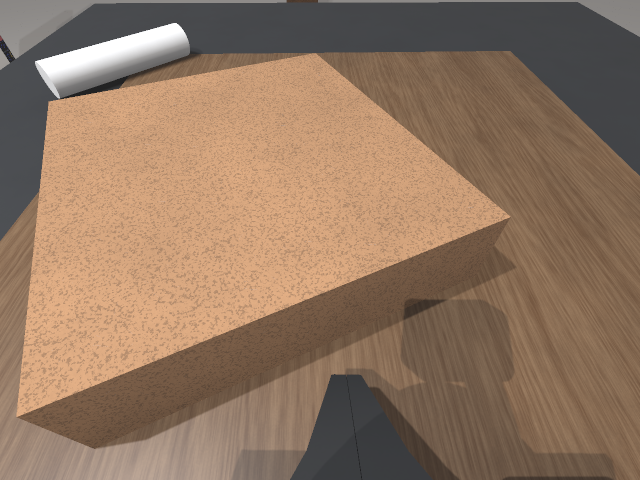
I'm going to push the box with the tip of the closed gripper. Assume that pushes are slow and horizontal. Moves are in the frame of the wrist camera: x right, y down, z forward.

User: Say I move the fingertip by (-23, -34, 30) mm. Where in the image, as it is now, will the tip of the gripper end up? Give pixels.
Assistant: (292, 280)

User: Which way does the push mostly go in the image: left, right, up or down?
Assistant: up

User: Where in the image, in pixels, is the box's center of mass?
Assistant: (243, 181)

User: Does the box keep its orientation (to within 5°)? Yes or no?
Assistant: Yes
